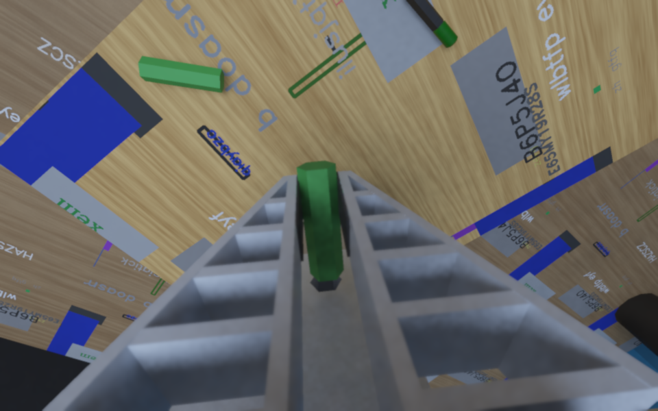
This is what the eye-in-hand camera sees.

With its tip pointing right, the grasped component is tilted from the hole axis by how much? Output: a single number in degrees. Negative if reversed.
0.9

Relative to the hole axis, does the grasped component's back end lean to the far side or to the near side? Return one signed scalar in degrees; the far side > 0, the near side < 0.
7.1

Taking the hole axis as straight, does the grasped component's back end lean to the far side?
yes

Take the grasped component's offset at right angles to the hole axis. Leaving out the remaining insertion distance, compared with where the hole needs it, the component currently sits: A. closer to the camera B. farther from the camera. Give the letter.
A

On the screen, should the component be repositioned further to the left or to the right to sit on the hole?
It should be repositioned further to the left.
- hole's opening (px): (325, 280)
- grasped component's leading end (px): (327, 271)
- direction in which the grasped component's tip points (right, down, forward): [0.08, 0.92, 0.38]
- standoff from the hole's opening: 0.010 m
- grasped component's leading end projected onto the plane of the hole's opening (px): (328, 288)
